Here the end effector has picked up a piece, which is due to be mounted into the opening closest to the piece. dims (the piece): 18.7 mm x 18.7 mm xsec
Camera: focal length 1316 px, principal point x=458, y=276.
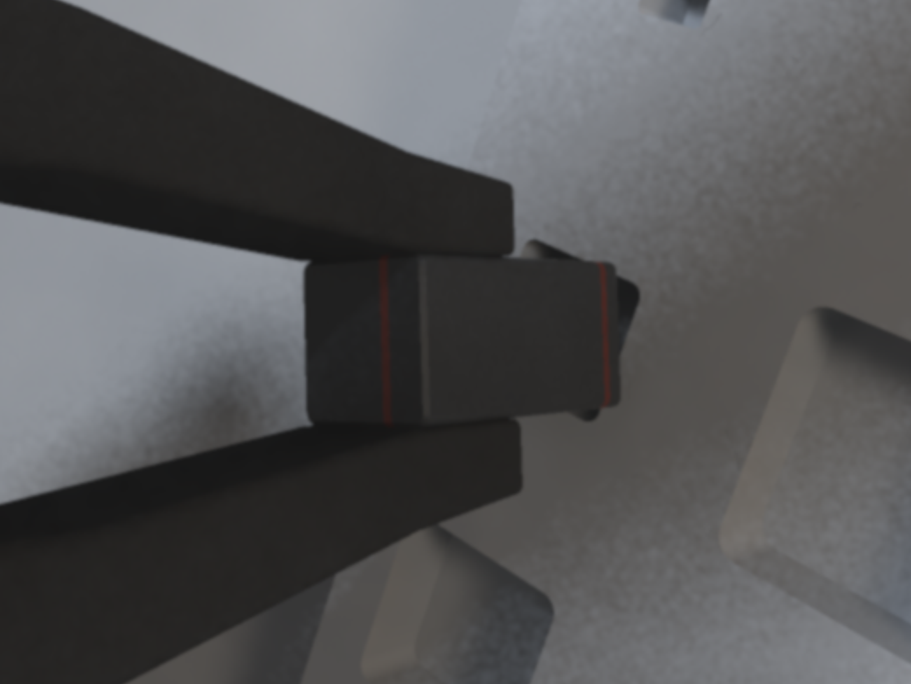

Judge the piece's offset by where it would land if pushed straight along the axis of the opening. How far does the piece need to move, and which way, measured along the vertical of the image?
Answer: 0.9 mm toward the top
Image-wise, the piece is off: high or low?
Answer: Low
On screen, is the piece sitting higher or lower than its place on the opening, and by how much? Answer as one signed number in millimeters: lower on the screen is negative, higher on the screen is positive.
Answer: -0.9 mm
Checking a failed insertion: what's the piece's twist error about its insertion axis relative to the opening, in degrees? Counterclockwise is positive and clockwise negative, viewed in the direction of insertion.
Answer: 24°
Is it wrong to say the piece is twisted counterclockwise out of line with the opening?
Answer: No
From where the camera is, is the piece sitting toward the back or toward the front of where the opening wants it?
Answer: front
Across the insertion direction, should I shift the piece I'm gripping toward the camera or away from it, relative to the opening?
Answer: I should shift it away from the camera.
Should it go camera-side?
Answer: No.
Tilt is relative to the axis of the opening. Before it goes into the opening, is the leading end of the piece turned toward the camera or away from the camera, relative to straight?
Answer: toward
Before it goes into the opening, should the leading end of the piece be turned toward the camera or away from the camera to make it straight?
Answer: away
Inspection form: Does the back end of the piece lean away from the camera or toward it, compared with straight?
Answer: The back end leans 2° away from the camera.
